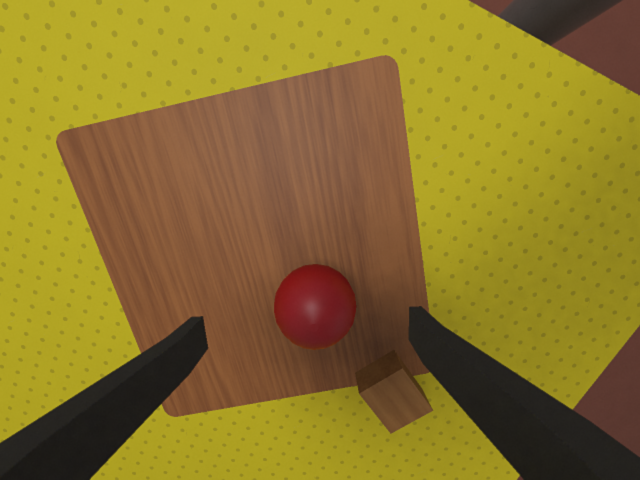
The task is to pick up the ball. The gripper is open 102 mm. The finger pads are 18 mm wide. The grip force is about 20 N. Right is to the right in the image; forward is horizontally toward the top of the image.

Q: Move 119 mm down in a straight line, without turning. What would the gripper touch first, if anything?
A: The table
